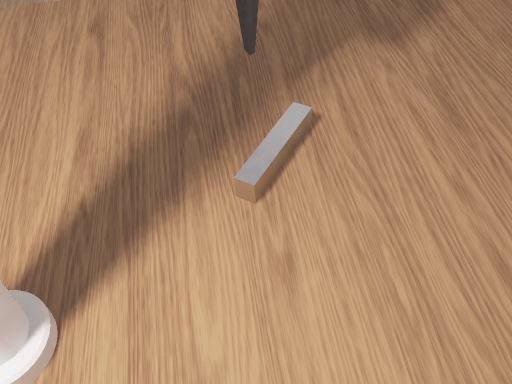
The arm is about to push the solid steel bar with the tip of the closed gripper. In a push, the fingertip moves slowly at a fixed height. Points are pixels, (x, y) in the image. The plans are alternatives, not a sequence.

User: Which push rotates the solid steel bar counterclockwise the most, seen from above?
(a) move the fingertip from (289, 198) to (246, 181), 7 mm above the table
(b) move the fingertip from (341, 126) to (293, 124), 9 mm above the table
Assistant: (b)

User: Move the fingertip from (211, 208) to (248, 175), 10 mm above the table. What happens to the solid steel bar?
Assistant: It slides along with almost no turn.

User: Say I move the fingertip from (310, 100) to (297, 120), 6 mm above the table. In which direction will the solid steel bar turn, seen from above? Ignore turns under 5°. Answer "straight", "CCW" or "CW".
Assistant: straight

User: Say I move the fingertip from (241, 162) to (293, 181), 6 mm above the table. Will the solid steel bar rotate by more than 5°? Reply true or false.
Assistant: true

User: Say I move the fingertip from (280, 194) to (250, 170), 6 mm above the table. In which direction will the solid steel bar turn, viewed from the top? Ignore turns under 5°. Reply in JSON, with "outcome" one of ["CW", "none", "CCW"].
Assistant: {"outcome": "CW"}

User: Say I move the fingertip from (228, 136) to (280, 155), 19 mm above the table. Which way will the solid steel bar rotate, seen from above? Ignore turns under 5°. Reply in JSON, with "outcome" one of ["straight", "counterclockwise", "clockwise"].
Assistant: {"outcome": "counterclockwise"}
